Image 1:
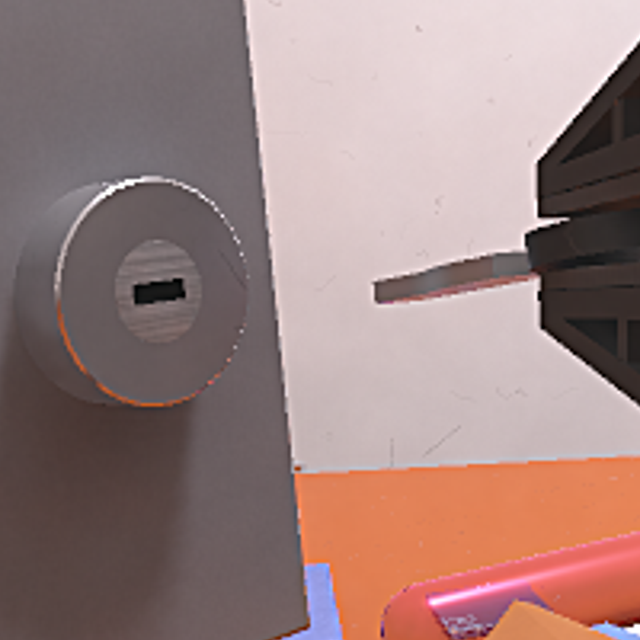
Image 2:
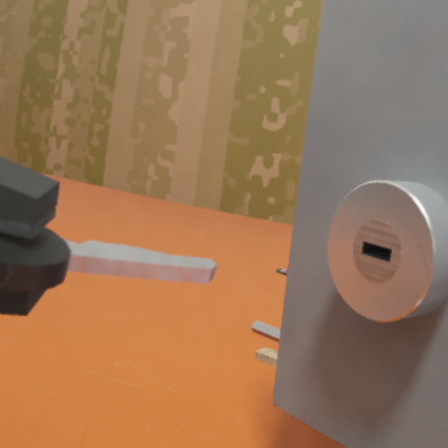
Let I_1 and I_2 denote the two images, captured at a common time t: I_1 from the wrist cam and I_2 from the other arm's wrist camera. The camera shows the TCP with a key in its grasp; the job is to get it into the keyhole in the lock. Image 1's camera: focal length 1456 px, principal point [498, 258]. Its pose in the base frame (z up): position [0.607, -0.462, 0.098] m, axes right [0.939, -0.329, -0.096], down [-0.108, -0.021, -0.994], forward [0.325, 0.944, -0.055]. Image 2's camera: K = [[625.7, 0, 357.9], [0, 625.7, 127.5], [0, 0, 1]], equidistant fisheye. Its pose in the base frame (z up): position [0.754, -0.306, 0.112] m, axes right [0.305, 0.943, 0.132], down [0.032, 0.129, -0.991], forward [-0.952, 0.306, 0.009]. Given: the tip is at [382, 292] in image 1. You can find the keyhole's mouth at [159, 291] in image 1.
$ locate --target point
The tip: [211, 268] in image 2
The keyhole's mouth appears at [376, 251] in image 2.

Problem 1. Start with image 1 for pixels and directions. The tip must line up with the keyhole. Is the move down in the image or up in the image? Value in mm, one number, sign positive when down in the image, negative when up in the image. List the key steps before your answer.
Tip at [382, 292], keyhole at [159, 291]
Gap along the axis ≈ 43.3 mm
Pushed straight in, it lands at [165, 298]
Its miss has a component of 7.0 px down in the image
Scale that way ≈ 7.28 px/mm
Offset = 7.0 / 7.28 = 1.0 mm
=> -1.0
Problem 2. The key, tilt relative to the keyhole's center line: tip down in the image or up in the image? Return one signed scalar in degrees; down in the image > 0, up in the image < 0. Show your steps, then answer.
Tip at [382, 292]
30 mm back along its center line: [576, 254]
If it were straight, that would be at [580, 287]
The difference has a component of 32.9 px up in the image
At about 9.63 px/mm, that's 32.9 / 9.63 = 3.4 mm
Its tail end leans asin(3.4 / 30) = 7° that way, so its tip points down in the image
=> 7
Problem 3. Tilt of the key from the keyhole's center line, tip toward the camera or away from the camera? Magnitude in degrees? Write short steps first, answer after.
If it were straight, the key would be seen about 43° from end-on
It's seen about 43° from end-on
Its tail end leans 43 - 43 = 0°
=> 0°
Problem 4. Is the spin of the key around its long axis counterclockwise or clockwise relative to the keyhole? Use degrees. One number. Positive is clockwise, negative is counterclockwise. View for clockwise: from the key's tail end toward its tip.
7
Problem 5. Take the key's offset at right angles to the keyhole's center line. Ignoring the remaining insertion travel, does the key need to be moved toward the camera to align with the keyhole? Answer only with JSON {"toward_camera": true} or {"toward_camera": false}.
{"toward_camera": true}
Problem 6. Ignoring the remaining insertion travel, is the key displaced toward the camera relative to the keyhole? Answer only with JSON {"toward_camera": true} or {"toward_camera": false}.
{"toward_camera": false}
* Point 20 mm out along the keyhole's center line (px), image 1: [250, 288]
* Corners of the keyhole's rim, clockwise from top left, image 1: [131, 284], [183, 277], [185, 298], [134, 306]
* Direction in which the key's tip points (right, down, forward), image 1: [-0.73, 0.15, 0.67]
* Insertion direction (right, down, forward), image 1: [-0.74, 0.03, 0.67]
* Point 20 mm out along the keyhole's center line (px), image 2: [309, 256]
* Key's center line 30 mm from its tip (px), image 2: [47, 250]
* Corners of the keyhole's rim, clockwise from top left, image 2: [363, 241], [392, 249], [390, 262], [361, 253]
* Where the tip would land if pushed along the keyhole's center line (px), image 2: [378, 257]
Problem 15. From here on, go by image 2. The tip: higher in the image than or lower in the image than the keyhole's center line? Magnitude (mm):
Lower, 1.3 mm
